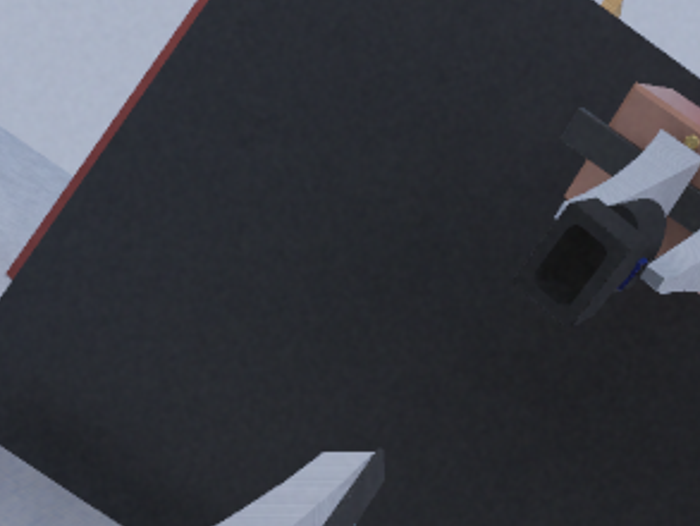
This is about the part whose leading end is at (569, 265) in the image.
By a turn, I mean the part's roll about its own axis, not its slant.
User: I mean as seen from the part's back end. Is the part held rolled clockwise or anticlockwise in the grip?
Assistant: Anticlockwise
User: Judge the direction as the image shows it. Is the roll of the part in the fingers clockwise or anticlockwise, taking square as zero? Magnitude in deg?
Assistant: Clockwise, 4 deg
